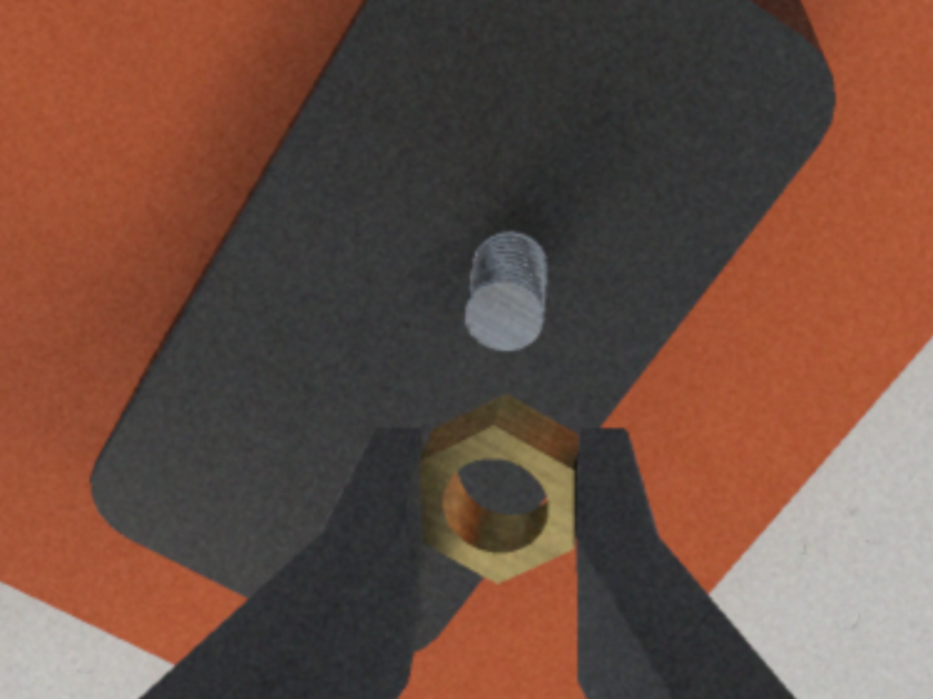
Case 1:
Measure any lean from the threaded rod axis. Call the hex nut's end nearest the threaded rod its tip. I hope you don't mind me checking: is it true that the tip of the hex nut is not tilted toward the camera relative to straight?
Yes
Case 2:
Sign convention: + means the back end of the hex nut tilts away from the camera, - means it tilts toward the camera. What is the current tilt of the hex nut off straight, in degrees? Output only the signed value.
-5
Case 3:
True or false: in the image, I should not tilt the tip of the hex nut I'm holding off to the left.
False
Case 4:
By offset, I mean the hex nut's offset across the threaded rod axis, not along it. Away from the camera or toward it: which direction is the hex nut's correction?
Toward the camera.
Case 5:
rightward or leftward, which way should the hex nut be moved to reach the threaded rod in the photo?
leftward
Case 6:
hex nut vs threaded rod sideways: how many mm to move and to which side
1.8 mm, left
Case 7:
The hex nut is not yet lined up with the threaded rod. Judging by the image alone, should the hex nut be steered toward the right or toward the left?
Toward the left
